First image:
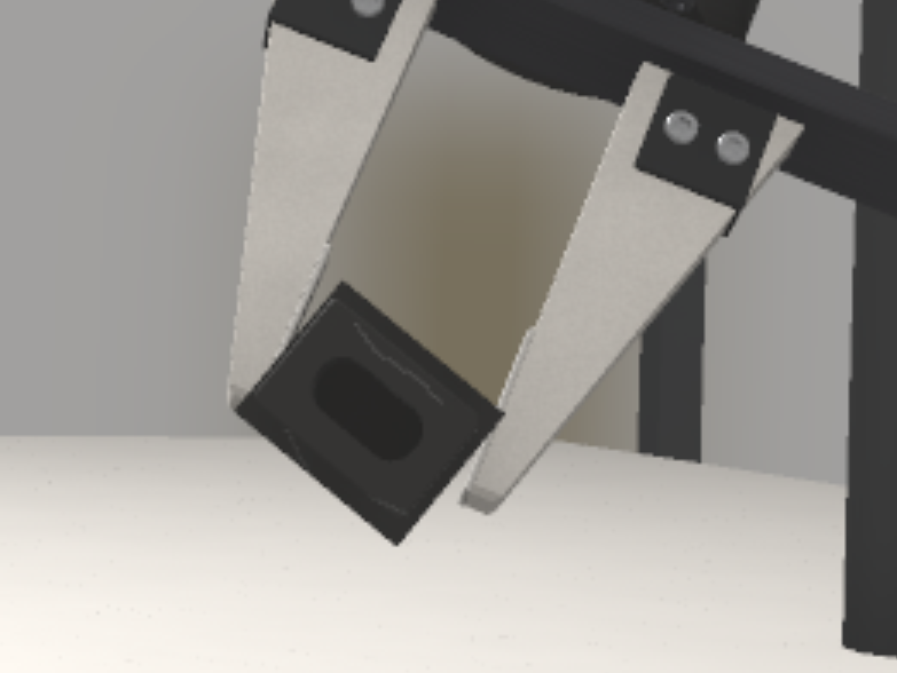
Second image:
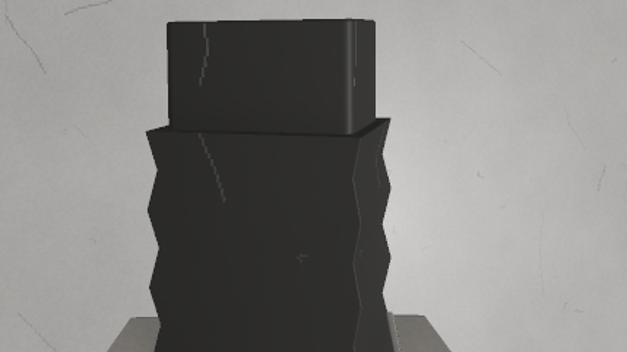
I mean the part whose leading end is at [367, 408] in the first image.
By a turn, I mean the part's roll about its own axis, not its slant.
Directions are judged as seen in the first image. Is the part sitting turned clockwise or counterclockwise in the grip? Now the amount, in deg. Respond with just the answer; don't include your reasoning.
17° clockwise

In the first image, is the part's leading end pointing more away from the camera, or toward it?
toward

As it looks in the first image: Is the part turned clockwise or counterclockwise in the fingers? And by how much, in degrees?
17° clockwise
